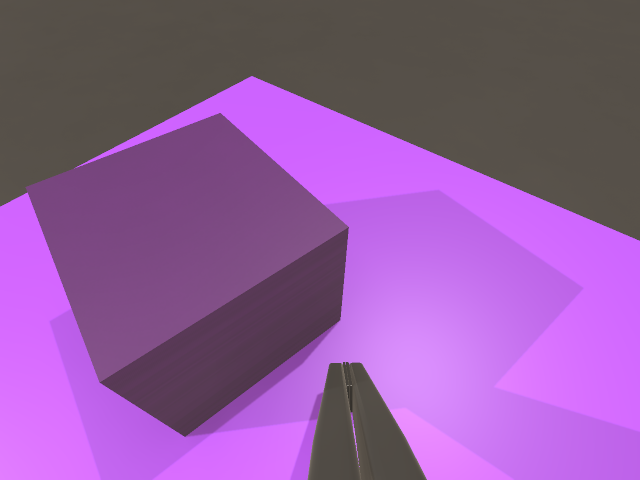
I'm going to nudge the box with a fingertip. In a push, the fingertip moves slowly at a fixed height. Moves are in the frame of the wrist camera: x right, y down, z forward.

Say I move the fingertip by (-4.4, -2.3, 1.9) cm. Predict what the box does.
It slides along with almost no turn.

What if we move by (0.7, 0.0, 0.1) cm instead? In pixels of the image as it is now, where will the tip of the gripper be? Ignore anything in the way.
(362, 372)

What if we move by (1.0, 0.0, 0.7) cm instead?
(367, 367)
